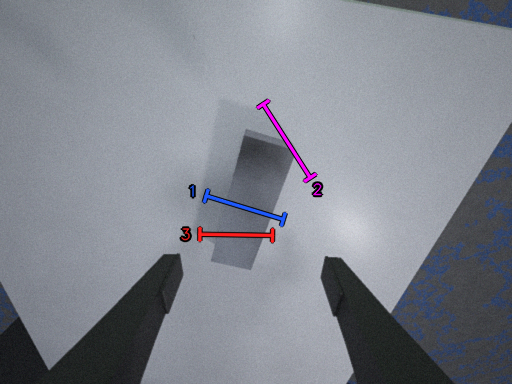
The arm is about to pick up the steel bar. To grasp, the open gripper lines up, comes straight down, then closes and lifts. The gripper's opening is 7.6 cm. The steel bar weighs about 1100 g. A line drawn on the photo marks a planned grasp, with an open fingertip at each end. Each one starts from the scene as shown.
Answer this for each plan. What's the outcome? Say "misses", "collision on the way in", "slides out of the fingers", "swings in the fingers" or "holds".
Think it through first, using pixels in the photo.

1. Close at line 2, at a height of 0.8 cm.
Open fingertips: (263, 104) and (310, 177)
Way in: clear.
The fingers overlap it by 1.7 cm from their tips.
They meet a corner or a slope.
That's too steep for friction to hold.
Answer: slides out of the fingers

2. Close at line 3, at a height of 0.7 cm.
Open fingertips: (199, 234) and (272, 235)
Way in: clear.
The fingers overlap it by 1.8 cm from their tips.
Width at the pads: 4.8 cm
Once gripped, the pads press on it about 15° from head-on.
Weight: about 1100 g
Center of mass: (248, 206), 4.0 cm horizontally from the middle of where it's gripped
That's more twist than the pads can resist.
Answer: swings in the fingers
